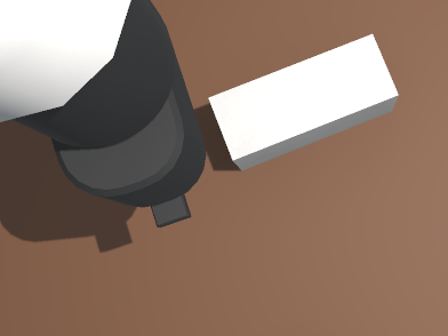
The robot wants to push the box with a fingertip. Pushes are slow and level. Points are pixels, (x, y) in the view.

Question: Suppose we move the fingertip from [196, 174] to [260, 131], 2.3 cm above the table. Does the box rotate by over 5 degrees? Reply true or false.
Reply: false
